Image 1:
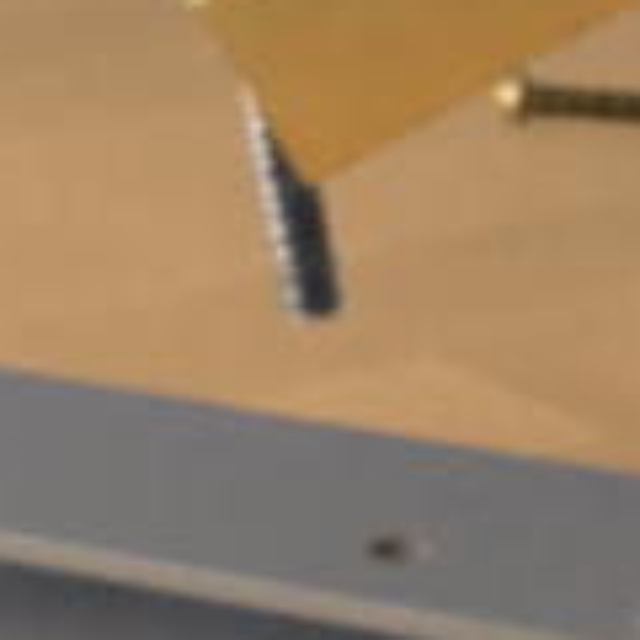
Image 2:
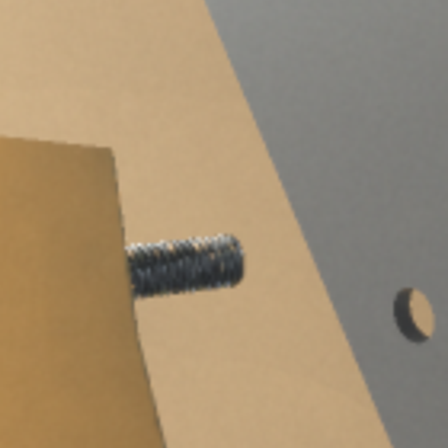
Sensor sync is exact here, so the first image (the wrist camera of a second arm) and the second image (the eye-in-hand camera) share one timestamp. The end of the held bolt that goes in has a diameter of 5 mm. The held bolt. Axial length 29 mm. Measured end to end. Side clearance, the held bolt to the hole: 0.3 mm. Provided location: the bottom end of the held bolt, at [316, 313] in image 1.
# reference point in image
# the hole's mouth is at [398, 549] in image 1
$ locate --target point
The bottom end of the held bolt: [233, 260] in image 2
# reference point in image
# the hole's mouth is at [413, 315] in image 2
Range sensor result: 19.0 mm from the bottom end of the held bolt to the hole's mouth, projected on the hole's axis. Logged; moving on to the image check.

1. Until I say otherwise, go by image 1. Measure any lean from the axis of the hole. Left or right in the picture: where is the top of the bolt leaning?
Left

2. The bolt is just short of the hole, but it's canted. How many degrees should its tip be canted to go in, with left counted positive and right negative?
+10°

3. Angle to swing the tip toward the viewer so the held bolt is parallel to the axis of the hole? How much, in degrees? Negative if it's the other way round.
0

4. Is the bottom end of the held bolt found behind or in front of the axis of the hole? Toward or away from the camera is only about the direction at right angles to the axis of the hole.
behind

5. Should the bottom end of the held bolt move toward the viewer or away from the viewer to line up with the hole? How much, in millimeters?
toward, 6.6 mm

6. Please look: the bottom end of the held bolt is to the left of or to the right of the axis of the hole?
left

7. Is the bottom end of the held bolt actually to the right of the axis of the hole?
no

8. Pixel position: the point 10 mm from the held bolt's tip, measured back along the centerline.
[294, 203]

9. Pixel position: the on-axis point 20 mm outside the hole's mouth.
[397, 326]

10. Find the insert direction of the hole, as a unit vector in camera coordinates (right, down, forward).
[-0.02, 0.97, 0.24]

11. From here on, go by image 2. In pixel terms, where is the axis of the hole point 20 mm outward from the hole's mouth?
[247, 364]

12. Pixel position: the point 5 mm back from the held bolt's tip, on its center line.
[184, 266]

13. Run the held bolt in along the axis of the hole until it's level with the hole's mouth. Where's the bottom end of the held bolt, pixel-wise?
[391, 219]

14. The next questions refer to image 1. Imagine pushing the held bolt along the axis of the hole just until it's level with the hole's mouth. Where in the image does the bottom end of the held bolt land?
[318, 521]

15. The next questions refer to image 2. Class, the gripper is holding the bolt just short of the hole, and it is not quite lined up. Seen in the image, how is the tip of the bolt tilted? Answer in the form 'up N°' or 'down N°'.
down 7°

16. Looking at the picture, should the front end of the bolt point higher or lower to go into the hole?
higher

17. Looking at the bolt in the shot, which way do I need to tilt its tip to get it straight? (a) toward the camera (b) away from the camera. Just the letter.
b
